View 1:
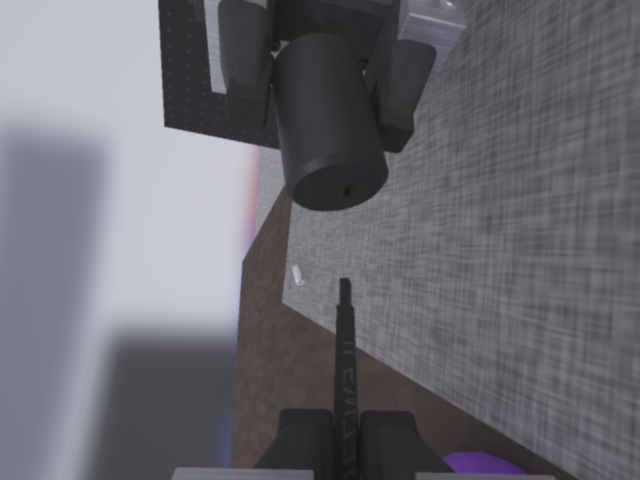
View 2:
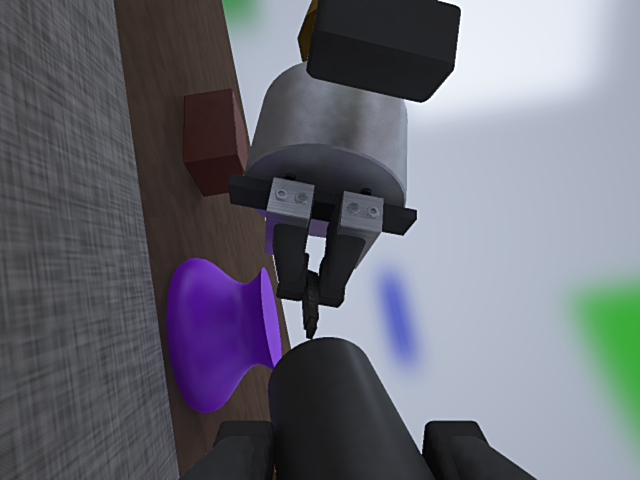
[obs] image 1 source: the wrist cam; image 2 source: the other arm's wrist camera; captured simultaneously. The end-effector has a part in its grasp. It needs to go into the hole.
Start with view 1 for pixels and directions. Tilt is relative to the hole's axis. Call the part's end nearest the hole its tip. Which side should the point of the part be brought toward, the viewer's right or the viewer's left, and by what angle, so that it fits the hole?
The viewer's left, 10°
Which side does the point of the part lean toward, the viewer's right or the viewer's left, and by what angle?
The viewer's right, 10°
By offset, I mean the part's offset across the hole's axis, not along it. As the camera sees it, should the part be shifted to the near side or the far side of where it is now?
the far side
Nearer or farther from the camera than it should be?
nearer
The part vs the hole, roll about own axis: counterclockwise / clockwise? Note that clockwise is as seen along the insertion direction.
counterclockwise
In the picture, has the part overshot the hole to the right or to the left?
It has overshot to the left.
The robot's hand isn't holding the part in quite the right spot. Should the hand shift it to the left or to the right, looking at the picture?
It should shift it to the right.
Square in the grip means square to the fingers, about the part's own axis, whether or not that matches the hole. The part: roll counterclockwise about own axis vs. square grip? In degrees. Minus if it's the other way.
12
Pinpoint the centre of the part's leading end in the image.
(345,280)
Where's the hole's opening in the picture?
(348,192)
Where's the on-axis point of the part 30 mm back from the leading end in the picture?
(346,420)
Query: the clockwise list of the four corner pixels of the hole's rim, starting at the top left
(346,186), (356,186), (350,197), (341,197)
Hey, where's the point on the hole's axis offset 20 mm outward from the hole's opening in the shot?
(363,261)
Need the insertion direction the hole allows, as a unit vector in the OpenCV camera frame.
[-0.15, -0.91, 0.38]
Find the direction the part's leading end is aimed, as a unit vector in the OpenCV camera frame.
[0.02, -0.93, 0.36]
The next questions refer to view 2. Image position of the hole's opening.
(308,385)
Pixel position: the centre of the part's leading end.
(311,333)
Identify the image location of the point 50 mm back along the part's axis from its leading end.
(309,280)
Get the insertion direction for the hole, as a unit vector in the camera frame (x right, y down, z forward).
[0.20, 0.29, -0.94]
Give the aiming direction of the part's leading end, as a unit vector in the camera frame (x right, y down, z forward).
[0.04, 0.24, -0.97]
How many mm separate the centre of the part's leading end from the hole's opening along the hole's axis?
24.3 mm
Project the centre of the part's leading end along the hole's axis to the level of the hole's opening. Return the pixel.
(328,382)
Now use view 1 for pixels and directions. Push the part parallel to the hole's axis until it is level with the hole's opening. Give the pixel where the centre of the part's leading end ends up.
(329,192)
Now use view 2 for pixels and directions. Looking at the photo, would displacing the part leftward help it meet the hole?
Yes
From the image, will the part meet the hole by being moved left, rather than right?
Yes
